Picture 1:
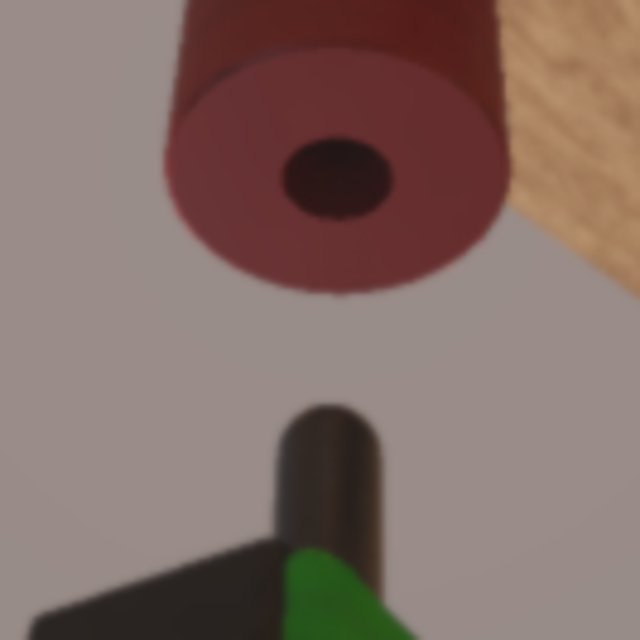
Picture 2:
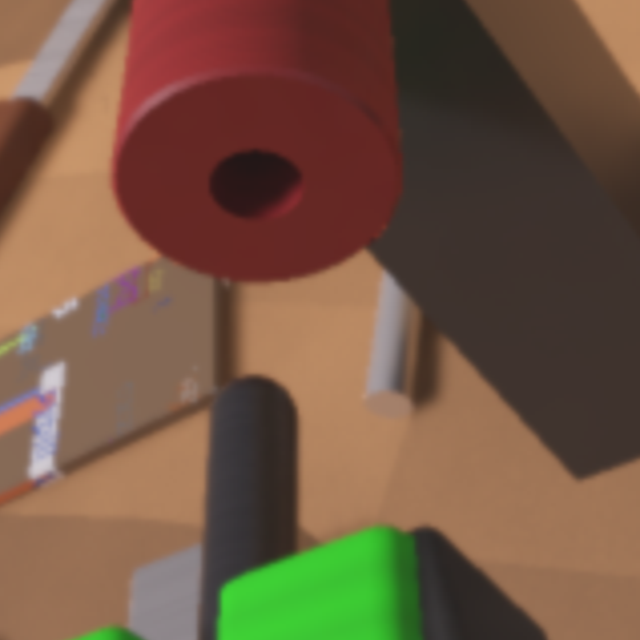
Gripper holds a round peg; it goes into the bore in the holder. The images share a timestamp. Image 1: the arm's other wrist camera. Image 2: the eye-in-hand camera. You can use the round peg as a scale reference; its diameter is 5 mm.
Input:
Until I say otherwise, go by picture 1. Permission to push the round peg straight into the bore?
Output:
Yes. It's lined up and straight, so push it straight in.
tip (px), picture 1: (330, 416)
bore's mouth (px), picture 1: (337, 179)
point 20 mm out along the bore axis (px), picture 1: (329, 475)
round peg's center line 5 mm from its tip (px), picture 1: (328, 503)
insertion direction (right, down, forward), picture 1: [0.02, -0.67, 0.74]
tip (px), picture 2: (254, 385)
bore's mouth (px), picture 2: (256, 185)
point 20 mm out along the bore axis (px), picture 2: (249, 432)
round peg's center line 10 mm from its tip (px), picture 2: (251, 538)
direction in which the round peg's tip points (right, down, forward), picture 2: [0.02, -0.67, 0.74]
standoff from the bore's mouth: 16.7 mm
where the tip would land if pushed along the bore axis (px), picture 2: (259, 185)
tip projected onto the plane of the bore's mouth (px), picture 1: (336, 176)
